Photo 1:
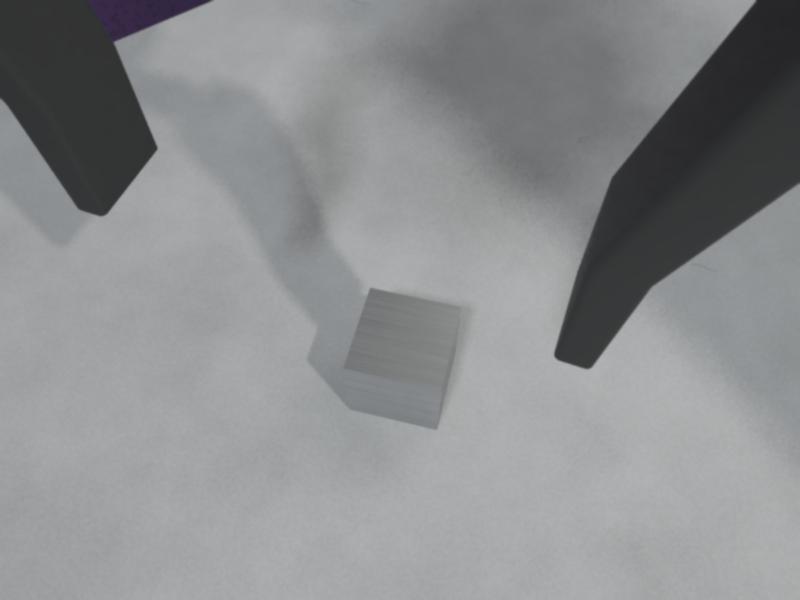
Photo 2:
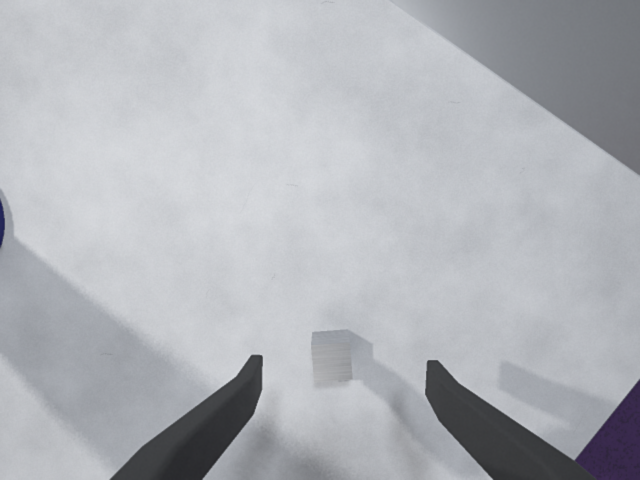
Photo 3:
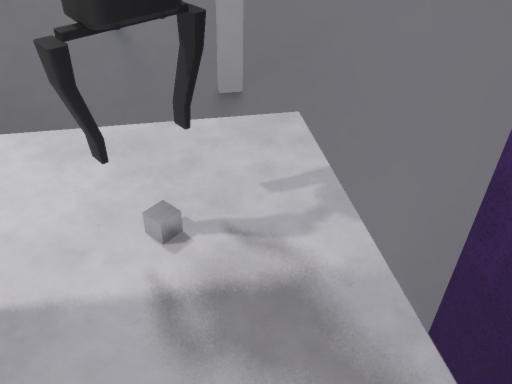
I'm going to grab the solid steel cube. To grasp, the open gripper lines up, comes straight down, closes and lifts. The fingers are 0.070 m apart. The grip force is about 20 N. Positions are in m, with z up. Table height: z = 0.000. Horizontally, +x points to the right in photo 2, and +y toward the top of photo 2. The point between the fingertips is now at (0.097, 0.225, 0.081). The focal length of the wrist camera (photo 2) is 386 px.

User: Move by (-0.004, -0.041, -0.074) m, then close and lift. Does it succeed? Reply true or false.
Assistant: false
